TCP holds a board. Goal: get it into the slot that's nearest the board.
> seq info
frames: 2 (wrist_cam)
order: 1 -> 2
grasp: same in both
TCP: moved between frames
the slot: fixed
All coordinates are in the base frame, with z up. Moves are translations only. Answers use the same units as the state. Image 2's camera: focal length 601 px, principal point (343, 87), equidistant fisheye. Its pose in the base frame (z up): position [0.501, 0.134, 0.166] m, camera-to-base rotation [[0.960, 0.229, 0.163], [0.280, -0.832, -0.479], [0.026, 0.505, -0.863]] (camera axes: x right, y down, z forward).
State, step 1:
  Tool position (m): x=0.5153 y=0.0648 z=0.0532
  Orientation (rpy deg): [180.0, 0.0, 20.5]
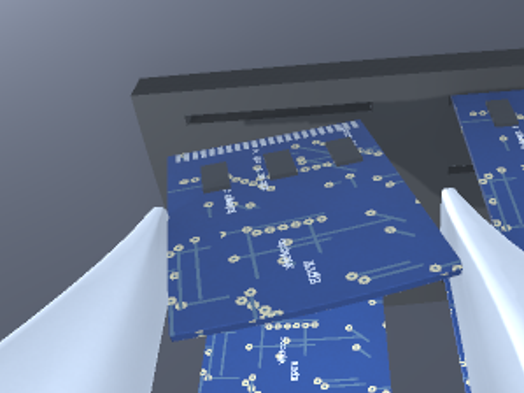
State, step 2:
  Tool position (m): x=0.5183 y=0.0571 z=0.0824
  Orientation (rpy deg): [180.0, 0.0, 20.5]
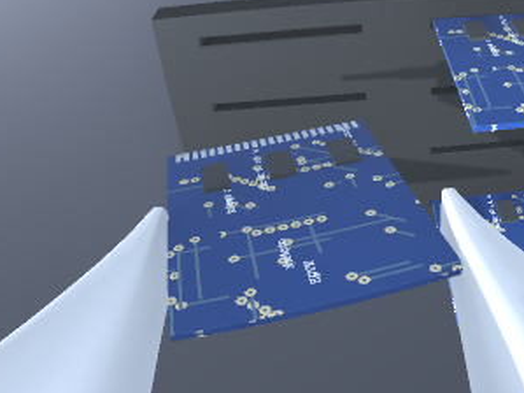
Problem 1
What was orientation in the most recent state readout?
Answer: [180.0, 0.0, 20.5]

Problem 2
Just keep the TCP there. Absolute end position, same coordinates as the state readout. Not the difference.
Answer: x=0.5183 y=0.0571 z=0.0824
